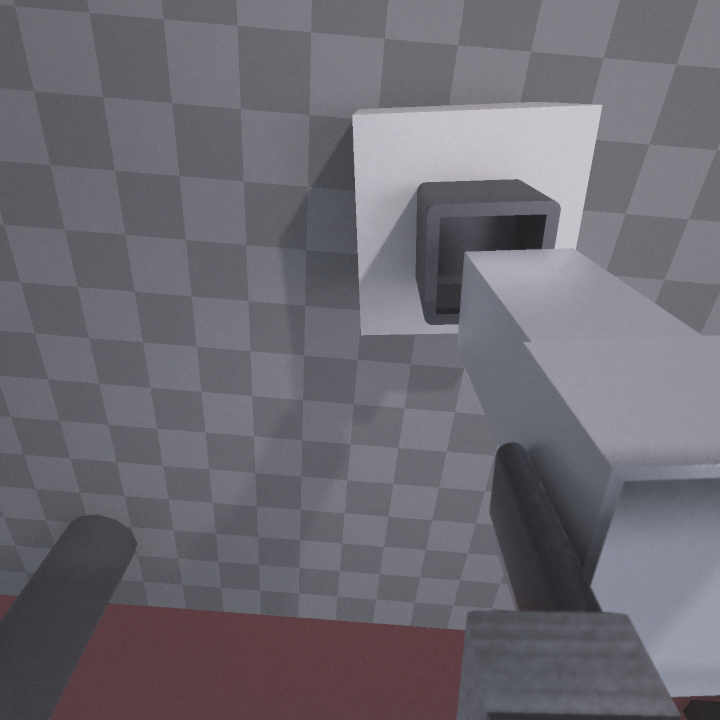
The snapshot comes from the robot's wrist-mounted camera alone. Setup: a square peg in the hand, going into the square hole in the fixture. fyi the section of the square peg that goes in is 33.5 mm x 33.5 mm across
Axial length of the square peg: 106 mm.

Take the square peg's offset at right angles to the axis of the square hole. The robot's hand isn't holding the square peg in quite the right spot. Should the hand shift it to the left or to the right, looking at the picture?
It should shift it to the left.

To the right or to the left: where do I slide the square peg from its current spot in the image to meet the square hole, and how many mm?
To the left, 3.2 mm

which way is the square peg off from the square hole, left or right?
right

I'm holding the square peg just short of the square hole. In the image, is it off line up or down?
down

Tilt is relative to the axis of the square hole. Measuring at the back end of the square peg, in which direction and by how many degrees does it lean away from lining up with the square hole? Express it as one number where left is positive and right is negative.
-3°

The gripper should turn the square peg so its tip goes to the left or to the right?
So the tip goes to the right.
